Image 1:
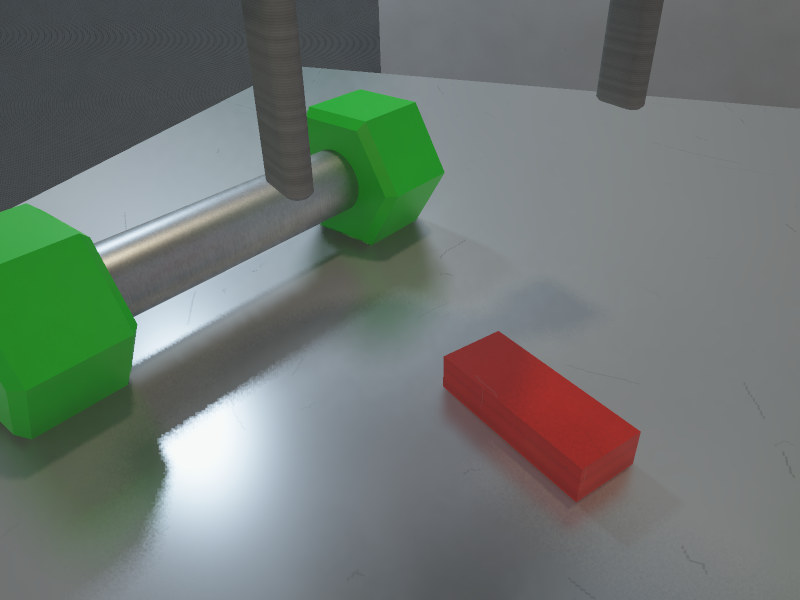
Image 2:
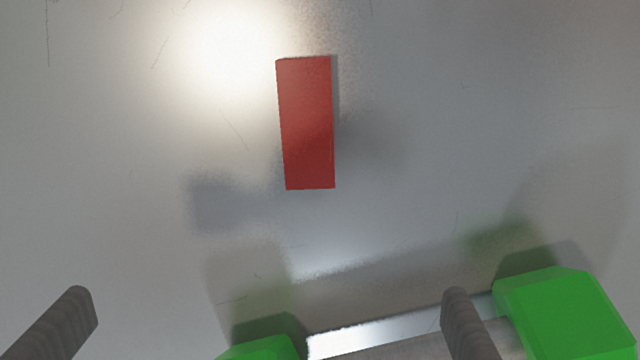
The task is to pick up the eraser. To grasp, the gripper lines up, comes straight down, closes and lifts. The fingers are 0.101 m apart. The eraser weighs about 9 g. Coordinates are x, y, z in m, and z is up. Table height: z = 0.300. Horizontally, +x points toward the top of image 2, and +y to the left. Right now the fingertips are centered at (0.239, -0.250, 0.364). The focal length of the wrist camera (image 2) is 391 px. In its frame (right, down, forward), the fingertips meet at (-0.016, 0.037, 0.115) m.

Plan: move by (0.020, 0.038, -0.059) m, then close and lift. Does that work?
No

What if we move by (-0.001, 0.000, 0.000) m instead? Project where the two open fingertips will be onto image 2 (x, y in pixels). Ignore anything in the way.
(97, 309) and (439, 310)

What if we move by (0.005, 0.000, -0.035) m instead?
(145, 233) and (416, 233)

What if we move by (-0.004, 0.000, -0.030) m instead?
(143, 262) and (417, 263)
